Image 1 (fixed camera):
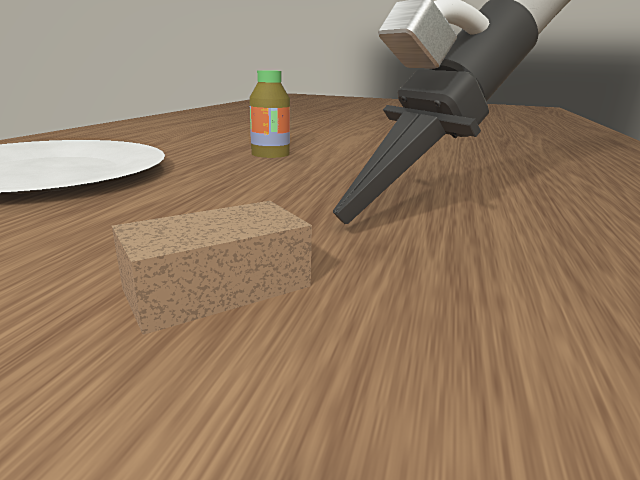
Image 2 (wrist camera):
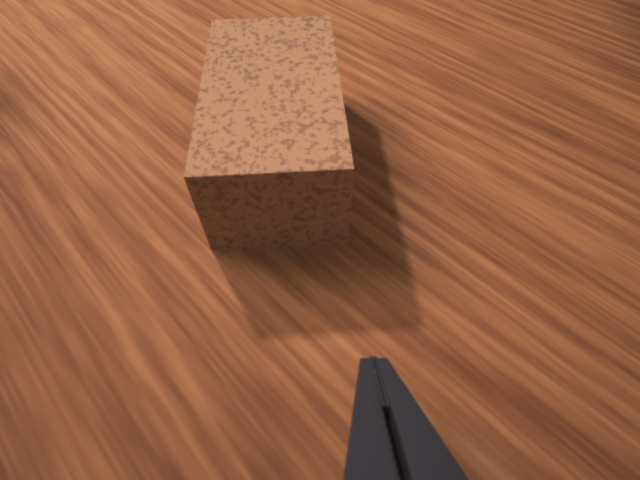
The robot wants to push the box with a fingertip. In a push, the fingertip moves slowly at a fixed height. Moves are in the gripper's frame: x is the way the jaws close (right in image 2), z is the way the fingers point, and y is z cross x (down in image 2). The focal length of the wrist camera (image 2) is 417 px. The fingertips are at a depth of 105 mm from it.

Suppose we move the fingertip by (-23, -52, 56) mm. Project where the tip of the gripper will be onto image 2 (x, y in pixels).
(293, 165)

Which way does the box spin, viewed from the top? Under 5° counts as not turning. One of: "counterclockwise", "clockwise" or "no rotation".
no rotation

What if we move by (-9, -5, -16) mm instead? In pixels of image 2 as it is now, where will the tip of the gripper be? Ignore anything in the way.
(339, 399)

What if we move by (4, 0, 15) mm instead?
(379, 351)

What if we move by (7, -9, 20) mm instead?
(388, 315)
